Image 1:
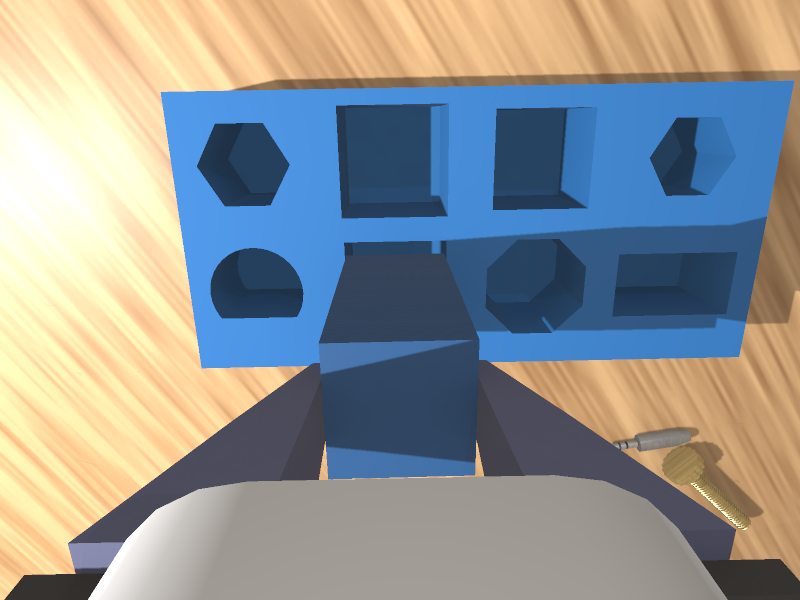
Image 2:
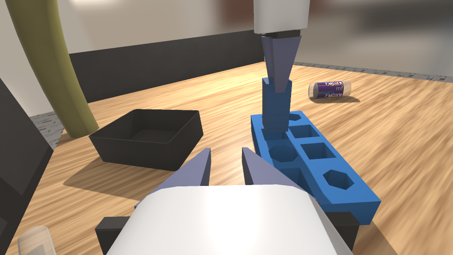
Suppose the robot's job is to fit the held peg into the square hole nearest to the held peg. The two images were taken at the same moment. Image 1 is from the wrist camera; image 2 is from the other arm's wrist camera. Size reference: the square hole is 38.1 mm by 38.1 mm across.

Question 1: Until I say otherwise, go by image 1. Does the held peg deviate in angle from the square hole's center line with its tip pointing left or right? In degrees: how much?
0 degrees

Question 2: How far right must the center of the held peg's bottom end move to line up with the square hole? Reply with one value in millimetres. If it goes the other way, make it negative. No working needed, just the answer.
0.1
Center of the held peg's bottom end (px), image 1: (396, 300)
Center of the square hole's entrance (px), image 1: (396, 290)
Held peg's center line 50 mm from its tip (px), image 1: (398, 359)
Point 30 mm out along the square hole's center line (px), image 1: (396, 317)
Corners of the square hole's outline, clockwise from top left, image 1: (344, 242), (446, 240), (445, 335), (348, 337)
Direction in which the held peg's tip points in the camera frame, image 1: [-0.02, -0.32, 0.95]
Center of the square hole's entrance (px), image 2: (274, 133)
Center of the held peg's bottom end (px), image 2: (274, 127)
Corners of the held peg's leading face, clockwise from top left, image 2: (262, 122), (282, 121), (288, 131), (265, 133)
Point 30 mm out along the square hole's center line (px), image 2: (274, 117)
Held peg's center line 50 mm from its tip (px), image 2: (275, 98)
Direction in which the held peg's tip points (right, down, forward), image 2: [0.10, 0.86, 0.49]
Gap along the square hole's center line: 12.4 mm
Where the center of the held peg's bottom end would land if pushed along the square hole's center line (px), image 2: (274, 133)
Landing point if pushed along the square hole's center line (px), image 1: (396, 290)

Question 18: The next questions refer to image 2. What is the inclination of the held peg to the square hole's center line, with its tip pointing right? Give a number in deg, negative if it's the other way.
0
